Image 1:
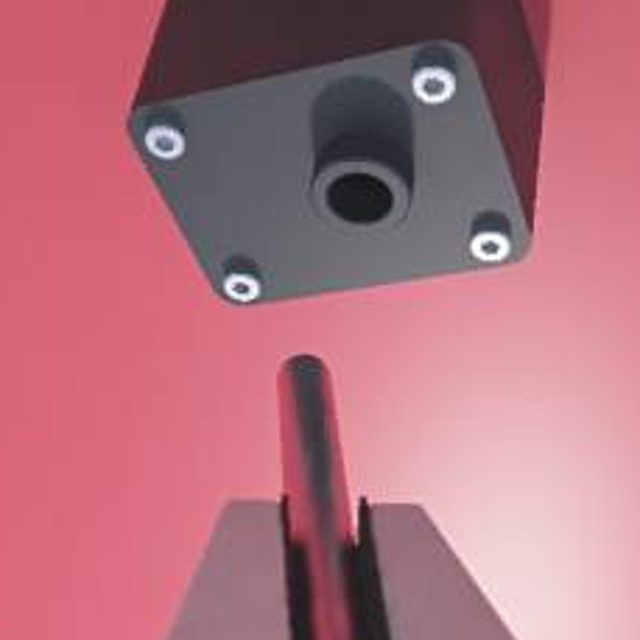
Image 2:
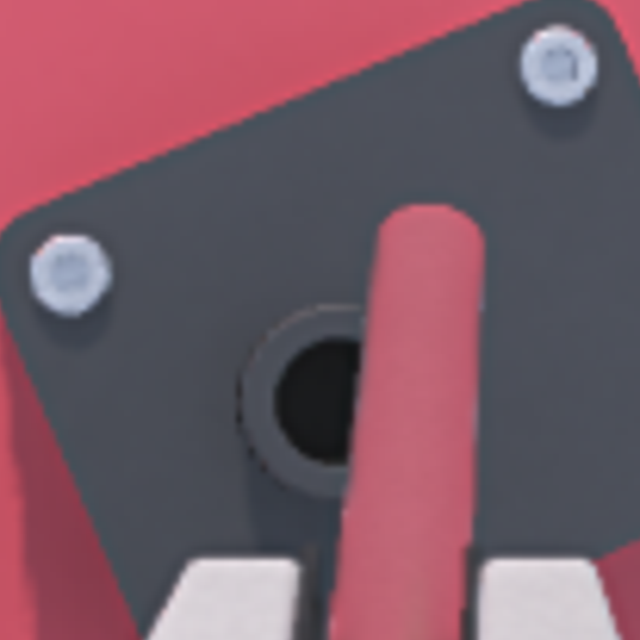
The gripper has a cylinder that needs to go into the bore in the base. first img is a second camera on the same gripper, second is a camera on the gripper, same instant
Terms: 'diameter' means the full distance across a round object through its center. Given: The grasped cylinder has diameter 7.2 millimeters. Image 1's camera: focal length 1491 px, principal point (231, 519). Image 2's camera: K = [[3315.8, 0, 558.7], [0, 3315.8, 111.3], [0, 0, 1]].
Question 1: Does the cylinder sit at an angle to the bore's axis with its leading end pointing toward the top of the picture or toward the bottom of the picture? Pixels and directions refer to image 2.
Up
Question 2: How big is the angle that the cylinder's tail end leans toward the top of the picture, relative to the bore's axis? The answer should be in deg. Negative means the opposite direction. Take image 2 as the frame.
-29
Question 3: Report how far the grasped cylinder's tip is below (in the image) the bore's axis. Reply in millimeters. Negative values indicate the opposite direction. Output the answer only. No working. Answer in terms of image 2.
-9.7
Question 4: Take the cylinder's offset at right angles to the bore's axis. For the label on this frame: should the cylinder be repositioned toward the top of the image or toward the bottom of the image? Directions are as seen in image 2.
Bottom
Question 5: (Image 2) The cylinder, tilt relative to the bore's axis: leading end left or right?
Right
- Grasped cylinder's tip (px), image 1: (304, 379)
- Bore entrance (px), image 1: (359, 199)
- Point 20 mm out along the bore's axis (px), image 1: (339, 306)
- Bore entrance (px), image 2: (339, 402)
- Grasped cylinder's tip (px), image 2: (429, 254)
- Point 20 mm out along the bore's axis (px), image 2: (368, 406)
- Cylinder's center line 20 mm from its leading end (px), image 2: (416, 410)
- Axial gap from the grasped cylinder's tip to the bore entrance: 24.8 mm
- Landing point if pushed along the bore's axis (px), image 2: (387, 265)
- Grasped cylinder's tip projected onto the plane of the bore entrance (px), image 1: (330, 247)
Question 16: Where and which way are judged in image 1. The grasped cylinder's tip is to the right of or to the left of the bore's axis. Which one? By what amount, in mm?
Left, 2.8 mm
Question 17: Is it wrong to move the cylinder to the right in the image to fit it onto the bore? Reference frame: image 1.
No
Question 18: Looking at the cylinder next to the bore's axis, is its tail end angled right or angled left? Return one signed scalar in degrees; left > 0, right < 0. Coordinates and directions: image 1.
-6
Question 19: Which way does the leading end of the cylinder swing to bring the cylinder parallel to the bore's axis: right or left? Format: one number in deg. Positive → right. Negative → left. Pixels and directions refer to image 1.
+6
